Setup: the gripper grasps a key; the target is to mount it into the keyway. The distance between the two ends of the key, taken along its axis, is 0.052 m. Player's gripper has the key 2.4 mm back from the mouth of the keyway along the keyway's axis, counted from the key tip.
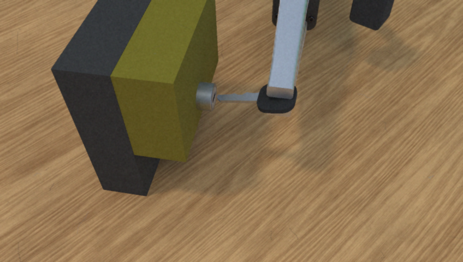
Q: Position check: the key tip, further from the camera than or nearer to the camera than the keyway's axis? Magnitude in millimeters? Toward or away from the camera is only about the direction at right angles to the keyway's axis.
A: Can't tell exactly from this view: somewhere between 3.0 mm nearer and 12.0 mm further. I'd look again from closer, or from another side.

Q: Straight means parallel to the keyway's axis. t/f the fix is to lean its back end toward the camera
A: false

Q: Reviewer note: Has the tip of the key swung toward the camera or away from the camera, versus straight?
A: The tip has swung 12° away from the camera.

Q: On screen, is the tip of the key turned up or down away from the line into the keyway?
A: down

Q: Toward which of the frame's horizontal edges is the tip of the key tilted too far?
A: Toward the bottom edge

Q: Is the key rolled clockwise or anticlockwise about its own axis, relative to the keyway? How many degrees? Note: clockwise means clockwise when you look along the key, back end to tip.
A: Can't tell exactly from this view: probably between 20° clockwise and 20° anticlockwise. A closer look or another angle would help.

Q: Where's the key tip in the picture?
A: (217, 97)

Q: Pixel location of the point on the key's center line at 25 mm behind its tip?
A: (253, 97)

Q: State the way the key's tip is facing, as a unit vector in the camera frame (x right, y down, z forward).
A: [-0.94, -0.03, 0.33]

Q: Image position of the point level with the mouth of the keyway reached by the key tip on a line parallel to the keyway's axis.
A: (214, 96)
